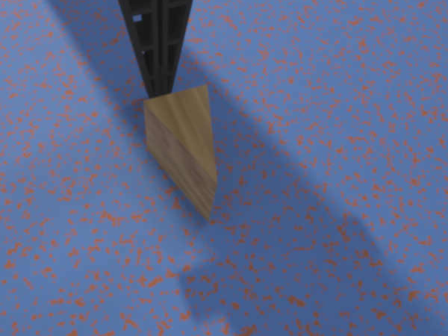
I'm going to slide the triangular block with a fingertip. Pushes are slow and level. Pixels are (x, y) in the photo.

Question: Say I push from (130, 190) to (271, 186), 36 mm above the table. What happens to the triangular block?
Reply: It slides, and turns counterclockwise by about 30° (seen from above).
